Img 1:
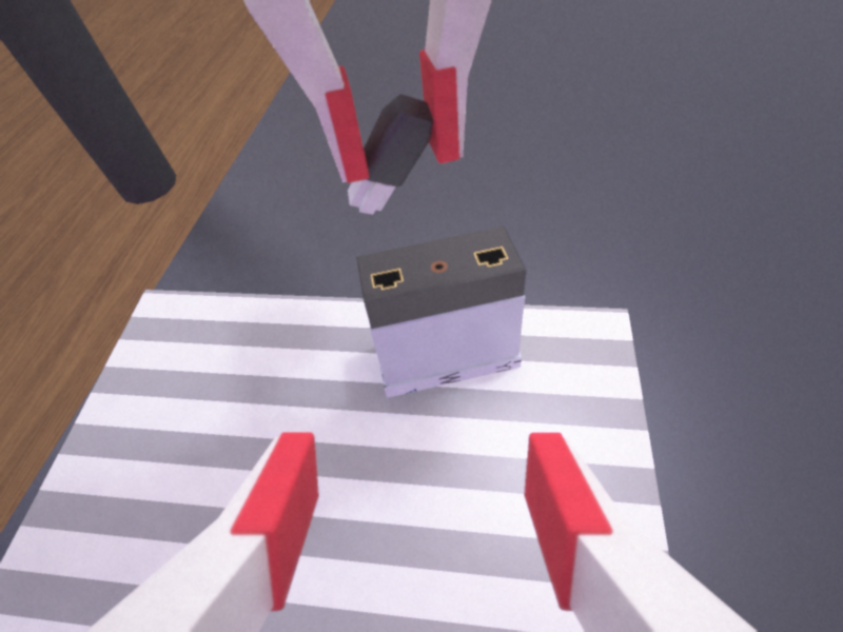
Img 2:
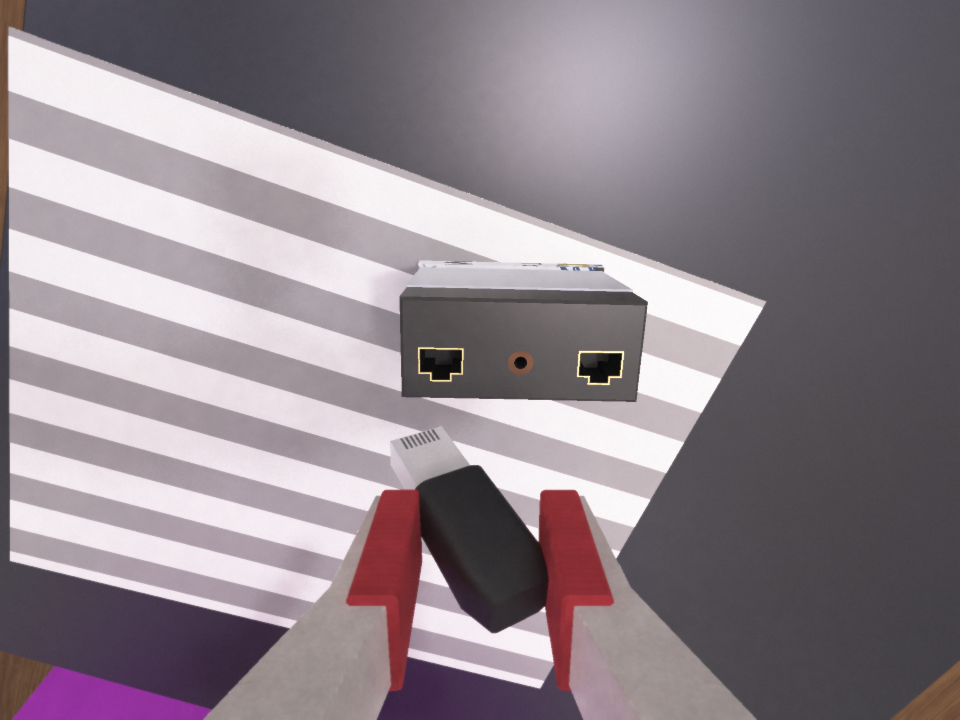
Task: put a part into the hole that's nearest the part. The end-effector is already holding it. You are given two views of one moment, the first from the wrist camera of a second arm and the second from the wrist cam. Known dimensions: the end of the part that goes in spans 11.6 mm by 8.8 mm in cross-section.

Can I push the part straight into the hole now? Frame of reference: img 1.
Not yet. Swing the part's rear end 29° to the left and 17° further from the camera, pivoting on its tip. Shift the part 0.22 cm to the right and 0.50 cm further from the camera. Then slide it straight in.

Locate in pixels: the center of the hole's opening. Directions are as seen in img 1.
(386, 278)

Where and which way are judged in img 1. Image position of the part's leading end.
(364, 201)

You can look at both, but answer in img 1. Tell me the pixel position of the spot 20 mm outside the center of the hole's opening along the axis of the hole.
(379, 242)

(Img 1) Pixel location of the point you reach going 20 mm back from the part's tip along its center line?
(386, 160)

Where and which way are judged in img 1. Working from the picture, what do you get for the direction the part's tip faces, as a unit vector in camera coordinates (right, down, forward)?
[-0.45, 0.45, 0.77]

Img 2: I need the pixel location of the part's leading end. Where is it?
(415, 444)

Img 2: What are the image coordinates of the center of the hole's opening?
(440, 361)

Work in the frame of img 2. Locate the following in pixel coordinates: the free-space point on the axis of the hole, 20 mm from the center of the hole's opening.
(435, 384)

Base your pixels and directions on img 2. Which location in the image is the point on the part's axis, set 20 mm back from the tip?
(458, 510)

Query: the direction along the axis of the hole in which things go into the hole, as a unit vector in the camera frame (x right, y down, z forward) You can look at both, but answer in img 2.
[0.00, -0.29, 0.96]

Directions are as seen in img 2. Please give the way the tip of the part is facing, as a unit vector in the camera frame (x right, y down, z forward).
[-0.48, -0.50, 0.72]

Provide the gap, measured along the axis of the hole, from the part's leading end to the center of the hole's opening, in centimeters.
4.39

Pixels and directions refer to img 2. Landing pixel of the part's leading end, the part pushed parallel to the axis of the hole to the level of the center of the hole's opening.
(433, 377)

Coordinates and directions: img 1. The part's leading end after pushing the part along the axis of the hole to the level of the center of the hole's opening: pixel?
(383, 287)
